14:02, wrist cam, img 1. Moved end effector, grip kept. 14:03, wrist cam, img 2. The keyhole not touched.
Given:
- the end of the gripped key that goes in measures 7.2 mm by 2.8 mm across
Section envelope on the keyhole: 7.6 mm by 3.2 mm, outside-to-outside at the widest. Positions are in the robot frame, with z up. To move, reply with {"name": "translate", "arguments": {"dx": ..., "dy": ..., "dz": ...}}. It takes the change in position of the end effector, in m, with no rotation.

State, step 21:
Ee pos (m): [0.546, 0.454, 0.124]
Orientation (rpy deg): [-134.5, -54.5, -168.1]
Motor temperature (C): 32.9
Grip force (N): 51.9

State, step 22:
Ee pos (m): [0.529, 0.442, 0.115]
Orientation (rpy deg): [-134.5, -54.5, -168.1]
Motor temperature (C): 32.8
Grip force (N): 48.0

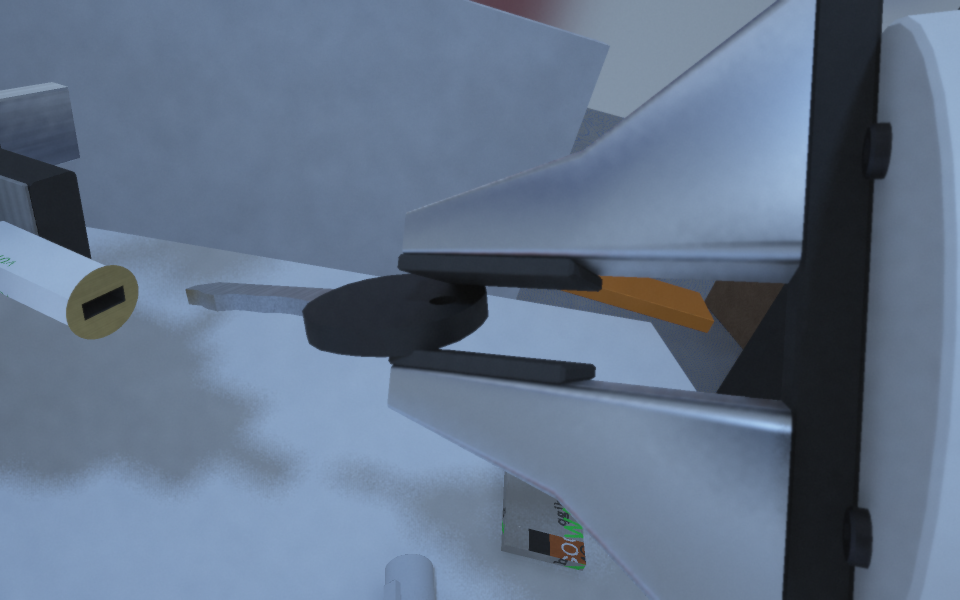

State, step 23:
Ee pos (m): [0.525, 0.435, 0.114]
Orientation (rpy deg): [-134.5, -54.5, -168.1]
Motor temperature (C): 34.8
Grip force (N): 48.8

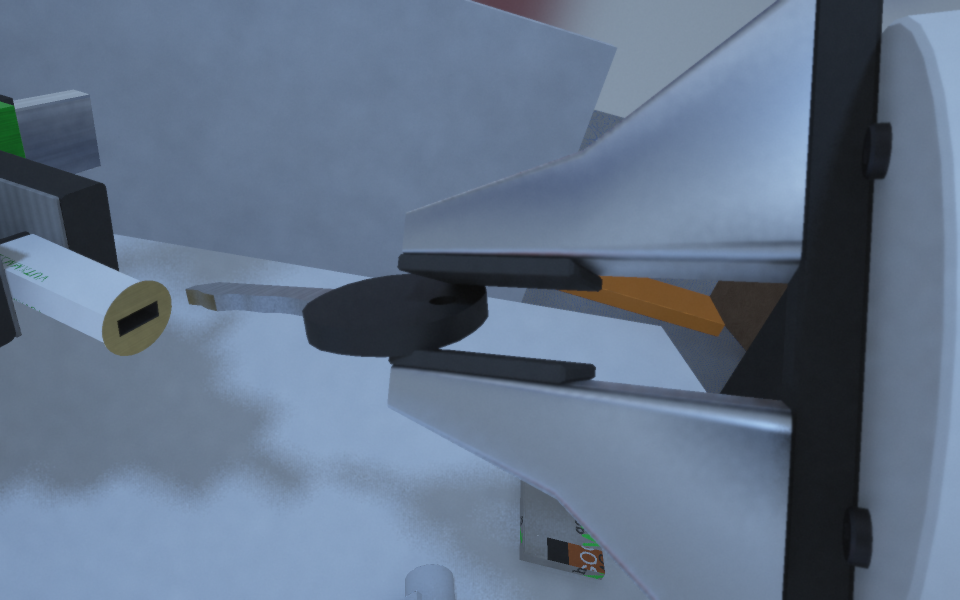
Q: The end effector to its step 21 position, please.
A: {"name": "translate", "arguments": {"dx": 0.021, "dy": 0.019, "dz": 0.010}}

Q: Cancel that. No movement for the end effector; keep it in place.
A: {"name": "translate", "arguments": {"dx": 0.000, "dy": 0.000, "dz": 0.000}}
